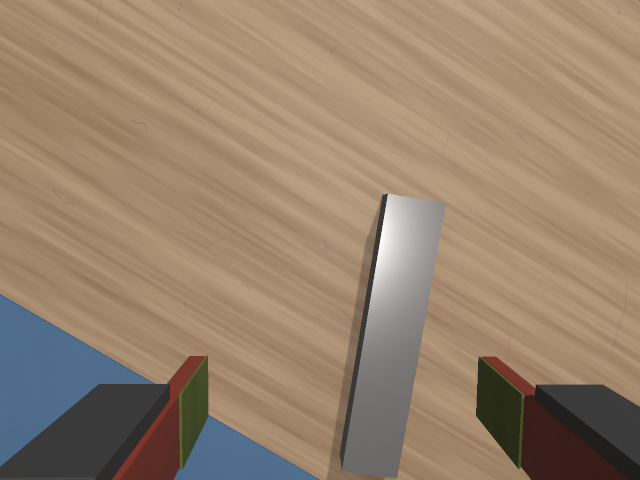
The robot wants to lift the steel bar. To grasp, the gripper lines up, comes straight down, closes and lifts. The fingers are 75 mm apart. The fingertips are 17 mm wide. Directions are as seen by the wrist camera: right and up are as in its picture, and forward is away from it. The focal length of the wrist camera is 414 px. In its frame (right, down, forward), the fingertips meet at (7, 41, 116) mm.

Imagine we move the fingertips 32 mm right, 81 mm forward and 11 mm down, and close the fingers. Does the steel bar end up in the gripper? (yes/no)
yes

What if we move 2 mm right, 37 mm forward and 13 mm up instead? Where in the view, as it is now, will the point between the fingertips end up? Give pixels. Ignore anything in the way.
(342, 315)

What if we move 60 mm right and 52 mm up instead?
(558, 199)

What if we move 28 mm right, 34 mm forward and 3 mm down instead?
(416, 361)
